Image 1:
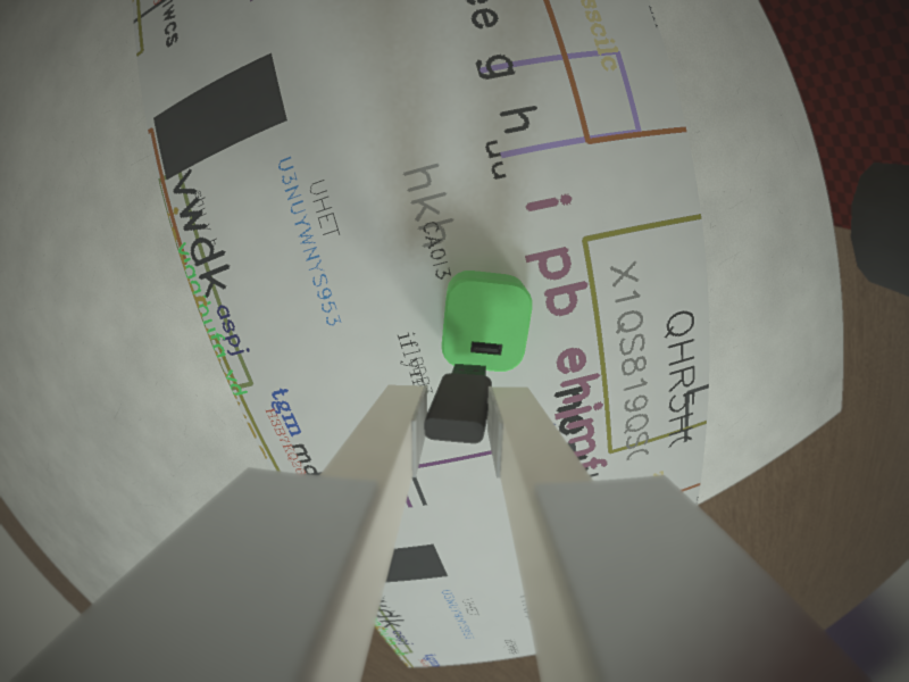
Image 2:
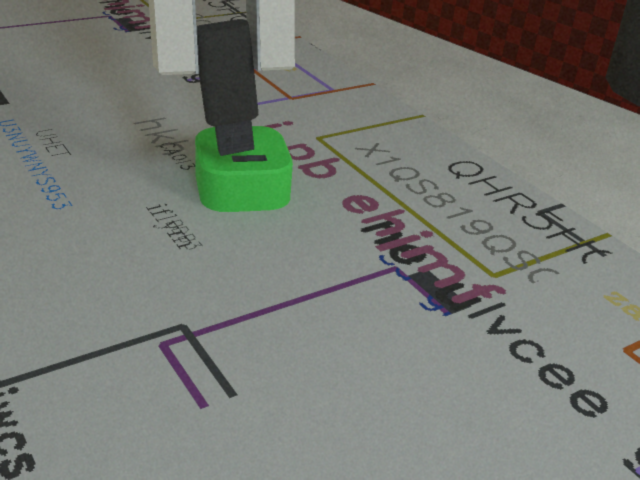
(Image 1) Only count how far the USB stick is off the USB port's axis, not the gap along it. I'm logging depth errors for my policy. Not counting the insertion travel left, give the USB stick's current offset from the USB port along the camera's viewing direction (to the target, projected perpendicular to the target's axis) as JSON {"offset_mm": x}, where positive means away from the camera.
{"offset_mm": 5.1}

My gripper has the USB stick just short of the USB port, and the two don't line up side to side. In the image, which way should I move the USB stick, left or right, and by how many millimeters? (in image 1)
Right, 7.0 mm

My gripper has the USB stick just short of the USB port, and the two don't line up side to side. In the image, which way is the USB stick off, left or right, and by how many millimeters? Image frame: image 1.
Left, 7.0 mm

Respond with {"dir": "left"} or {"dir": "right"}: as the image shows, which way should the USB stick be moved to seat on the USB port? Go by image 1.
{"dir": "right"}

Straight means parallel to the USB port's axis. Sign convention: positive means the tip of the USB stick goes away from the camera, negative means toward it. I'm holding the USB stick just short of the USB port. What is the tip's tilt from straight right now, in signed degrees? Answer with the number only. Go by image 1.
2

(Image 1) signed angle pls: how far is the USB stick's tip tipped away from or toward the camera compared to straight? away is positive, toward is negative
+2°

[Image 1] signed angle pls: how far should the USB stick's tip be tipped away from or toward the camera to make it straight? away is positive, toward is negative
-2°

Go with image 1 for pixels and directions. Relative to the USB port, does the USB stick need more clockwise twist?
Yes.

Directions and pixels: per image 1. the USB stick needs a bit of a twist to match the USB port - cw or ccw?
cw

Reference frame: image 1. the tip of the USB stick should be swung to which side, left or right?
left

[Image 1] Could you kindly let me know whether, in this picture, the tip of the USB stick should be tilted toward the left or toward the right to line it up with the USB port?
The tip should be tilted toward the left.

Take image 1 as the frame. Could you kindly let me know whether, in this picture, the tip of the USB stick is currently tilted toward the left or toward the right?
The tip is tilted toward the right.
